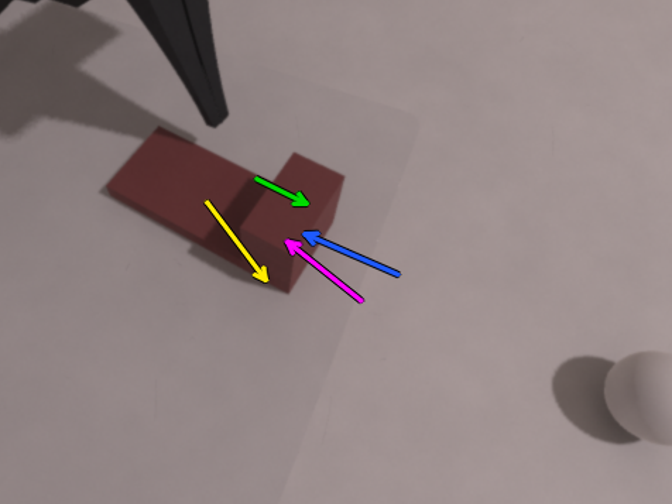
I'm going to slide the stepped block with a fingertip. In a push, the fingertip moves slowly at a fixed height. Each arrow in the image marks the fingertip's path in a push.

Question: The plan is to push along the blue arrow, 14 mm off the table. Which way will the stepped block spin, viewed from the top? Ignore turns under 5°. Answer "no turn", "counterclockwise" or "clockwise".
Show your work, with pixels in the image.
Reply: The push goes from [398, 274] to [305, 234].
In the image, it goes mostly left.
The center of mass is at [249, 210].
The push's line passes through the center of mass.
Pushing left, through the center of mass, slides it with almost no turn.
Answer: no turn
